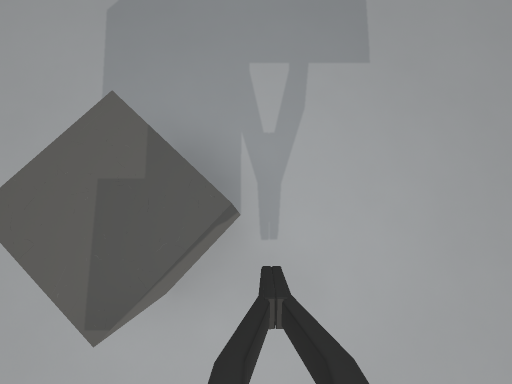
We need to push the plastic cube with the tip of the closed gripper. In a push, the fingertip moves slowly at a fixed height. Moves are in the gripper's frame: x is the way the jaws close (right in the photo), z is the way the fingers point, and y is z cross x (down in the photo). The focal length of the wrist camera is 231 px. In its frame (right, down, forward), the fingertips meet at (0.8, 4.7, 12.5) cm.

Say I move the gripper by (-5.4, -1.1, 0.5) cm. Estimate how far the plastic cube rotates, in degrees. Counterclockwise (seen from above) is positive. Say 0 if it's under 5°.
-16
